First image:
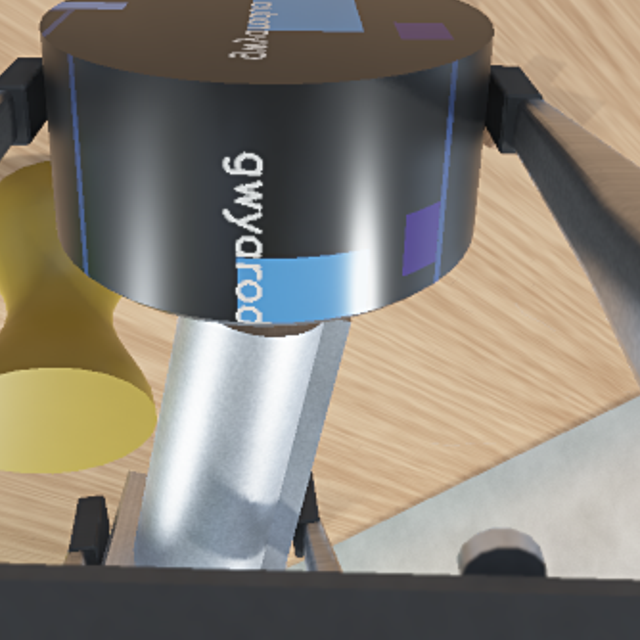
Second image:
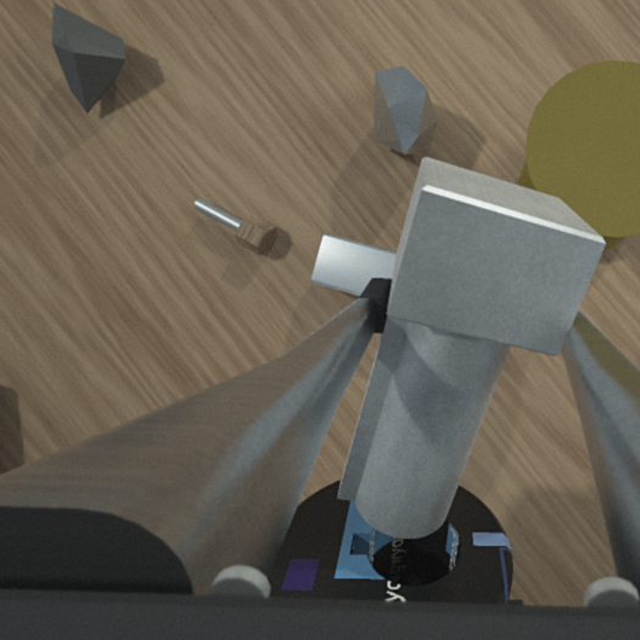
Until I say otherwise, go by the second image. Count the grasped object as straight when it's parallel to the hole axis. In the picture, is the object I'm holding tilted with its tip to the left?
Yes

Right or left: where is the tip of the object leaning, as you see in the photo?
left

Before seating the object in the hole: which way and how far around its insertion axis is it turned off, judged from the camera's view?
counterclockwise 1.6°

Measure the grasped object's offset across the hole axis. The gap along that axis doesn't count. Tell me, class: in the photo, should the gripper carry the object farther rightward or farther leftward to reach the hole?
It should carry it farther rightward.

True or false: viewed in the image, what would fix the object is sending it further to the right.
True
